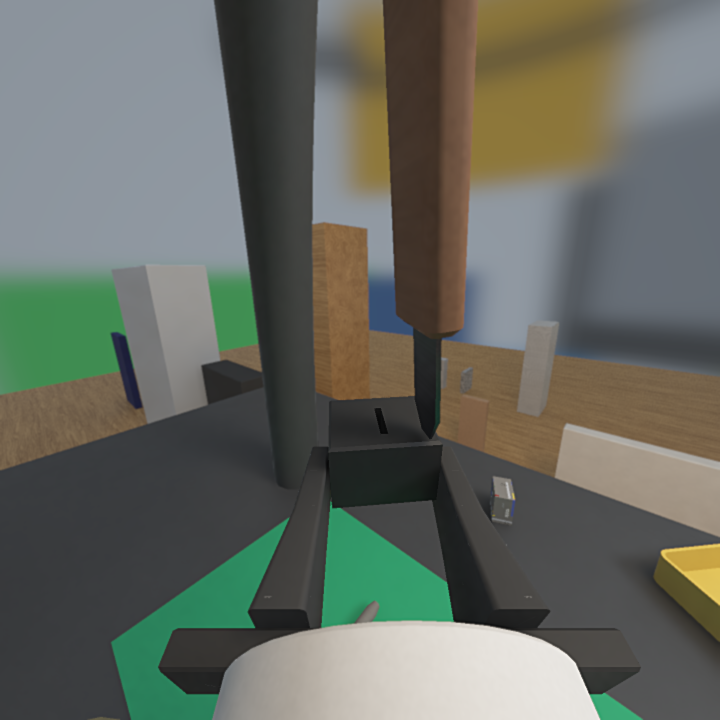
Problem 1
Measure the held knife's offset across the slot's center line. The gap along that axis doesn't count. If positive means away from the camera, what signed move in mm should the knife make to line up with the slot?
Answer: +7 mm
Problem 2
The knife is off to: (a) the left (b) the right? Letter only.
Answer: b
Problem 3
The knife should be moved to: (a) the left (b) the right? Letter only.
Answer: a
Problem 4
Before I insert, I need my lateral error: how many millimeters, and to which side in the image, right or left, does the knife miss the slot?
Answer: 14 mm, right
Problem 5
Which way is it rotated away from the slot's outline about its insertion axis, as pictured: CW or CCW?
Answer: CCW
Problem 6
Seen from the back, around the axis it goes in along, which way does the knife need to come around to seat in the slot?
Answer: Clockwise
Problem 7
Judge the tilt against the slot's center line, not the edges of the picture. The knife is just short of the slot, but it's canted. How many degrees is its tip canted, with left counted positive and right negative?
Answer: -3.9°
